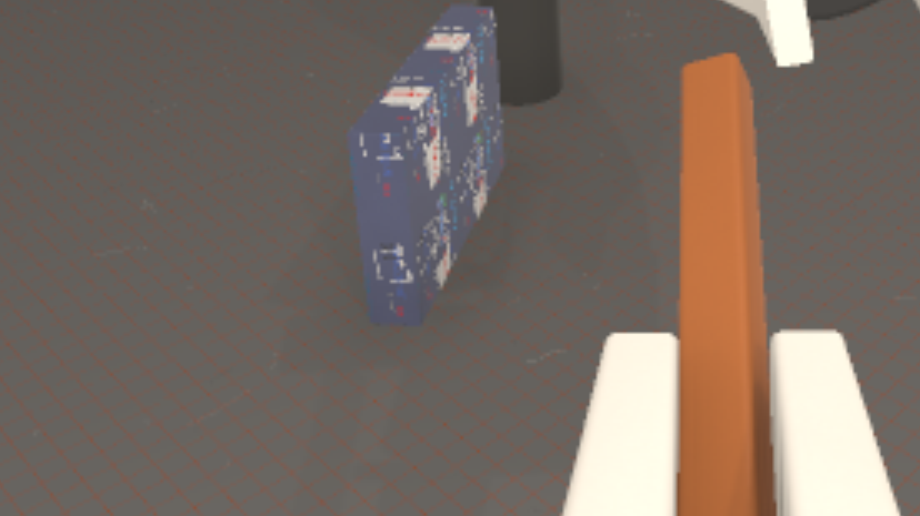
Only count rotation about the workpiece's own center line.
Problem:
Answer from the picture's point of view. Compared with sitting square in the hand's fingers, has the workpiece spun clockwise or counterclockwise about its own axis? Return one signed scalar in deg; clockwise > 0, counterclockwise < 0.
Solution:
-18.8

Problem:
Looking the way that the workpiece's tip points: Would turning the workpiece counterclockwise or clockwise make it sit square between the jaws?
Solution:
Clockwise

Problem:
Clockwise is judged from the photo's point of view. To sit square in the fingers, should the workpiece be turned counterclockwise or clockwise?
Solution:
Clockwise
